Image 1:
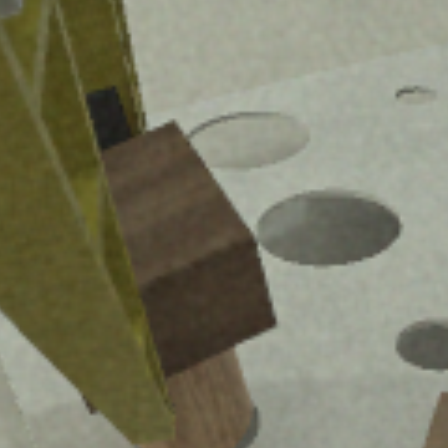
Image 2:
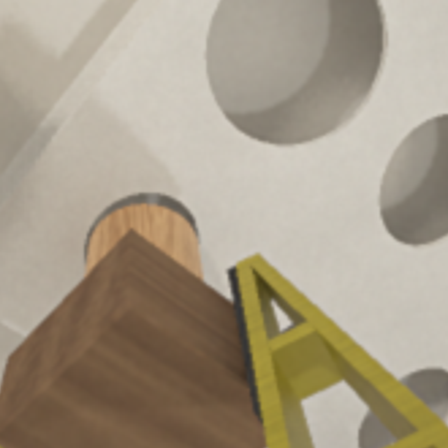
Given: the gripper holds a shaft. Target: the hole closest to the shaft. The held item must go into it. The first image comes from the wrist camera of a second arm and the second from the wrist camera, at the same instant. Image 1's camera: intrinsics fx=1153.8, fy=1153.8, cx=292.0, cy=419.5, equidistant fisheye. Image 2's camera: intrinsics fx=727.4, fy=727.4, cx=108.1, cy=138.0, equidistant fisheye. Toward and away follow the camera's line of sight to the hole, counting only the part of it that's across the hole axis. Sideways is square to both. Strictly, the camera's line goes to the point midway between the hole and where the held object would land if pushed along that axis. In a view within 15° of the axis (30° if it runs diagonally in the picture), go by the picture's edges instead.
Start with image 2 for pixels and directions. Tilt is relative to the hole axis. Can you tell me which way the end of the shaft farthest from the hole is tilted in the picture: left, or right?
Left

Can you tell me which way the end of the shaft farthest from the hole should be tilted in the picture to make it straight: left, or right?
Right
